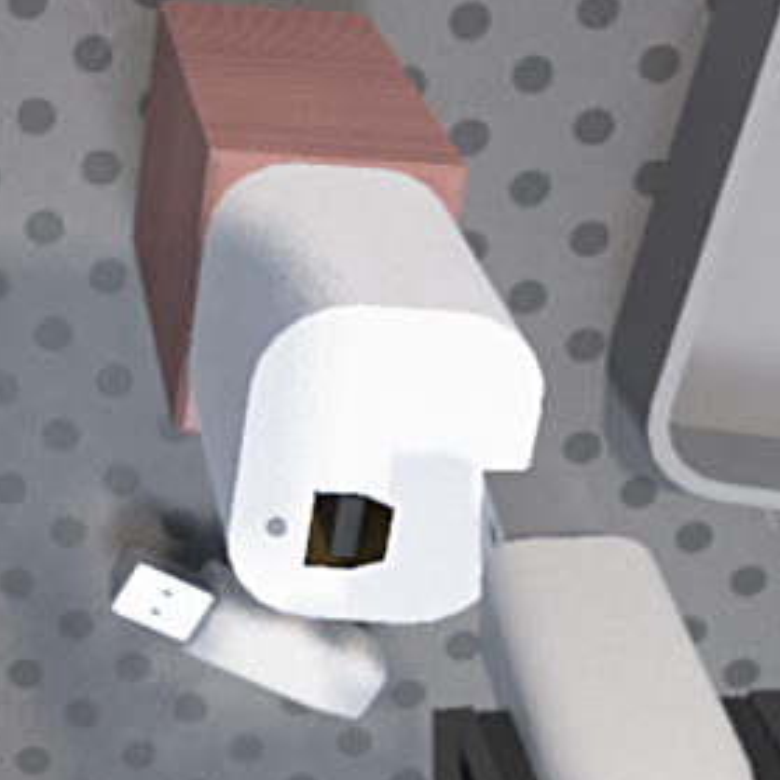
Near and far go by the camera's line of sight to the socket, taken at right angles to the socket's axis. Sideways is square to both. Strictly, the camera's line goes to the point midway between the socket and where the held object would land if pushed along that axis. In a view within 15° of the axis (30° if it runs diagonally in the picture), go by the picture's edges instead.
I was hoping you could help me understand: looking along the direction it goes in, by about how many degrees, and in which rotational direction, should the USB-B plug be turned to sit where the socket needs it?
9° clockwise
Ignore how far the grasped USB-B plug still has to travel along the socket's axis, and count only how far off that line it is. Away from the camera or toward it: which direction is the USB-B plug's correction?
Away from the camera.
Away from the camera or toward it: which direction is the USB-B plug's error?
Toward the camera.
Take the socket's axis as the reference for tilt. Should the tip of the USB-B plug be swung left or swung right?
It should be swung left.
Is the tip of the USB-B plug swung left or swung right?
It's swung right.
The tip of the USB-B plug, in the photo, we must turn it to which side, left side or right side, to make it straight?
left
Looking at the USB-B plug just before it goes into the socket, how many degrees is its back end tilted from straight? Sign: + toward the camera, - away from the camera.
+2°
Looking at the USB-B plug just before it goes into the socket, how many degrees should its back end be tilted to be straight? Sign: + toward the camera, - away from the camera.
-2°
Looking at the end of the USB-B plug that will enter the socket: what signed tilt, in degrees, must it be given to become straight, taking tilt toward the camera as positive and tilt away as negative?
2°
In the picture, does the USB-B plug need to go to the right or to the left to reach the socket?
It needs to go to the left.
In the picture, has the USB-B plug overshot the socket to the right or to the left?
It has overshot to the right.
